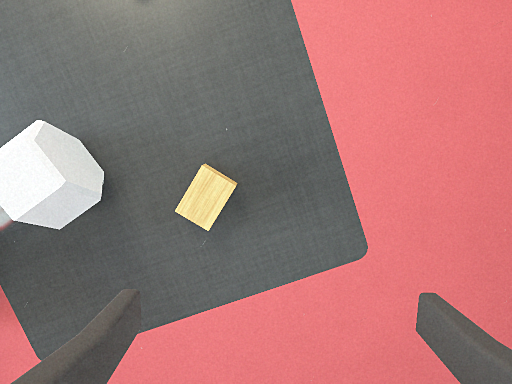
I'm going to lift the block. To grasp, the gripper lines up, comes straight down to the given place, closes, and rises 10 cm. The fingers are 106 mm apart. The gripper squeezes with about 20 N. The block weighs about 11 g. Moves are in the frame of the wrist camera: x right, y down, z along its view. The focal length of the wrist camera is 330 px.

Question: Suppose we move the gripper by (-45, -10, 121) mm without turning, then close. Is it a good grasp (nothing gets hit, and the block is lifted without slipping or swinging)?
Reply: No

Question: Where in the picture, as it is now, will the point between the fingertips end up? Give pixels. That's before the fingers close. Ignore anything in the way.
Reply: (208, 239)

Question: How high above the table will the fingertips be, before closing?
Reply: 11 mm
